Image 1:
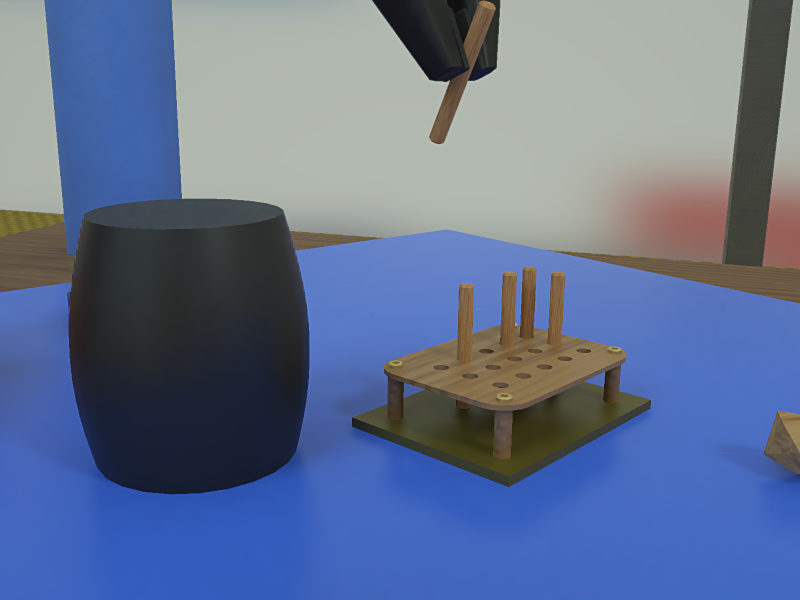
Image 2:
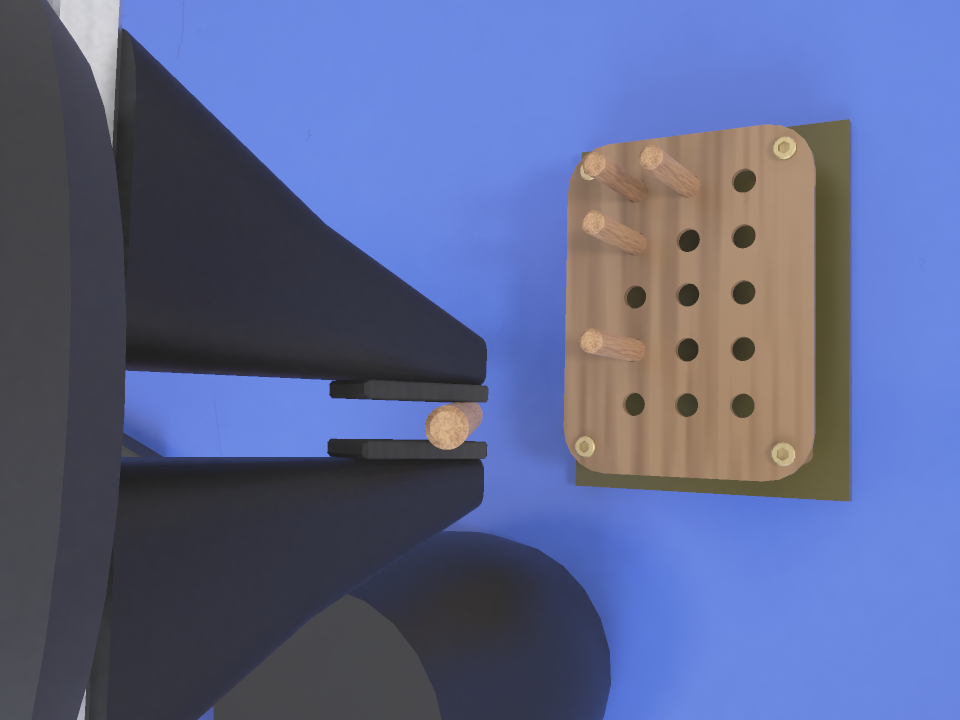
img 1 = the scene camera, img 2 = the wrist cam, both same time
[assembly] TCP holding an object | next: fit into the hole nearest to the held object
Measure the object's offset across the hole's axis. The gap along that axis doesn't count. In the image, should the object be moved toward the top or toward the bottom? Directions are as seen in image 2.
Top
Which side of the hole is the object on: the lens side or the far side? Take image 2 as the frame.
the far side
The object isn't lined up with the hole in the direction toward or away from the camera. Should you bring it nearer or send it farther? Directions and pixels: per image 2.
Nearer
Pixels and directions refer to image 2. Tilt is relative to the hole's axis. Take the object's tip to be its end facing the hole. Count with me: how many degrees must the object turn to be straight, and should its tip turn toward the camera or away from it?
27 degrees, toward the camera.
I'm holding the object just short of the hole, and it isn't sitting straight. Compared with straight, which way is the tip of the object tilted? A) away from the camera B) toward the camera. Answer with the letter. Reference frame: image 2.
A
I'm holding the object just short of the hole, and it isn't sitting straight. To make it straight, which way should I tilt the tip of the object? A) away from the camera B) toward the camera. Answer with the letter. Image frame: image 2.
B
